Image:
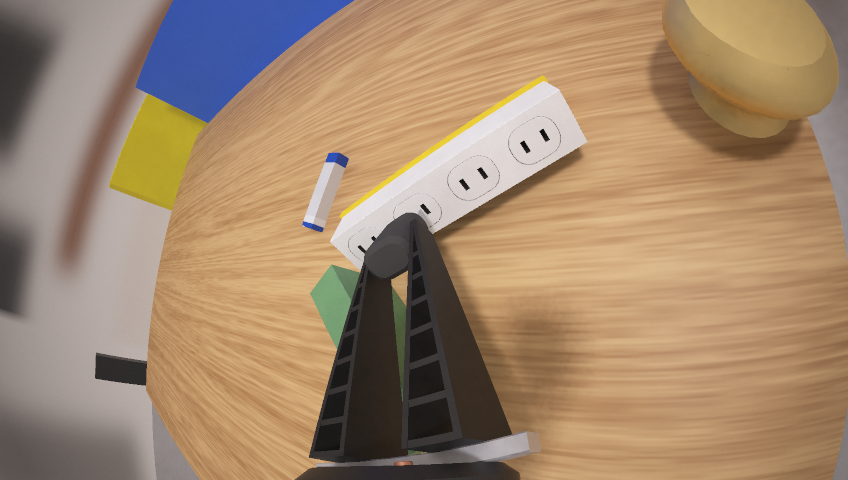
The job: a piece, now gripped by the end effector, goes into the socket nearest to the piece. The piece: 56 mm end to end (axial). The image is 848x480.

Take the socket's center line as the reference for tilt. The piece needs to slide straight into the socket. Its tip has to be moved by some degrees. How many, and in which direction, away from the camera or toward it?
10 degrees, toward the camera.

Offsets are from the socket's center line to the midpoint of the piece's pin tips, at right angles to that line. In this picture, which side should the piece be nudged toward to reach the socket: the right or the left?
It should be nudged toward the right.

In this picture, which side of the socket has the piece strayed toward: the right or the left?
It has strayed toward the left.

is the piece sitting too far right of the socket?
no

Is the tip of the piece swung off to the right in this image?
Yes.
